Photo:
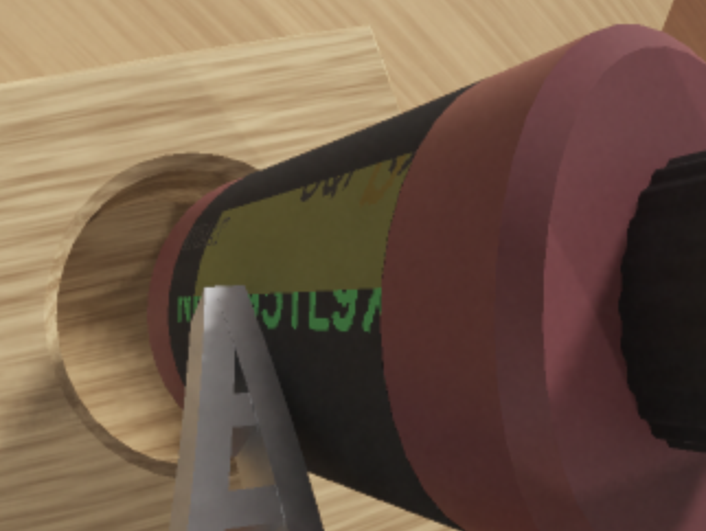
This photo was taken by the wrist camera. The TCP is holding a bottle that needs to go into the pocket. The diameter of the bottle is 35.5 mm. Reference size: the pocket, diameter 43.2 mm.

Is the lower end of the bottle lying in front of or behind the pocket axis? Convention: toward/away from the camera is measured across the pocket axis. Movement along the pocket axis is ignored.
behind
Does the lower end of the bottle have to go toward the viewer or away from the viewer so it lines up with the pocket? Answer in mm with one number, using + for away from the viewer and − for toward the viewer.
-5.5
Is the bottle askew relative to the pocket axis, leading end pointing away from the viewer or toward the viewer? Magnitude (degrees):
0°
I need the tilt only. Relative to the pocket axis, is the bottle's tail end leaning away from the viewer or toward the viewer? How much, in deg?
0°
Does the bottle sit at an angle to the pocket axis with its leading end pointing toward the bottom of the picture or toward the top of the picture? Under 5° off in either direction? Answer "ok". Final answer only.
up
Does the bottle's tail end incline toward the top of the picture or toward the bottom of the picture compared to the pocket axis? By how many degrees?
7° down
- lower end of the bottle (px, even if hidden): x=264, y=310
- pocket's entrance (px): x=205, y=313
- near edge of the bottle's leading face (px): x=160, y=343
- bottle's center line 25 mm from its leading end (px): x=360, y=310
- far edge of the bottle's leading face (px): x=357, y=279
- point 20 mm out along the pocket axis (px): x=258, y=294
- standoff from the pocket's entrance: 8.4 mm
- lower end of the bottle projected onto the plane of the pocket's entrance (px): x=242, y=317
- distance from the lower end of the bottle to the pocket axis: 5.9 mm
